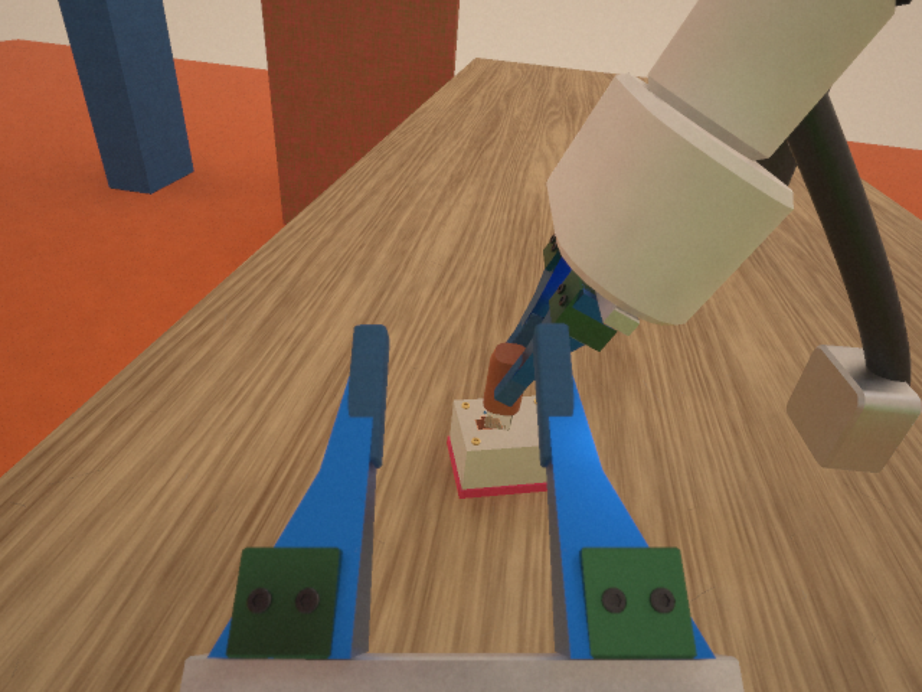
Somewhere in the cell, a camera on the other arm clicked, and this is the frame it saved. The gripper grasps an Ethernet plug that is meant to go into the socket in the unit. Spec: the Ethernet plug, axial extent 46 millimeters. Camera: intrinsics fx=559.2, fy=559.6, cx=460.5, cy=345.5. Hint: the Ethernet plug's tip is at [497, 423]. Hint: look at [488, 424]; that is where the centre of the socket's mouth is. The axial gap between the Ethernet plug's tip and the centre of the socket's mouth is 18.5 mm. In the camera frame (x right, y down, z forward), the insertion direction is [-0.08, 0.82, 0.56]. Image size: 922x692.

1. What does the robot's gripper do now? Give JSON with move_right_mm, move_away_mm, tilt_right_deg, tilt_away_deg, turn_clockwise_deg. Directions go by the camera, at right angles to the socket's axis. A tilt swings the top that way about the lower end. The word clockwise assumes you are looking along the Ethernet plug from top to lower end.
{"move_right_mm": -4.1, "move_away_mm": 19.4, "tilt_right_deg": -1, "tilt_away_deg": 11, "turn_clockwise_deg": -18}
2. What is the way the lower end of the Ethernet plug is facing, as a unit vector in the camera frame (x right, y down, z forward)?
[-0.08, 0.70, 0.70]
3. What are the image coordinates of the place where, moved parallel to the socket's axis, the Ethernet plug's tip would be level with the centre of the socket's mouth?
[492, 452]
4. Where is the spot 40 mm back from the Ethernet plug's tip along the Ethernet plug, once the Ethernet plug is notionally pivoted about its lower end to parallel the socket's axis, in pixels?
[508, 352]
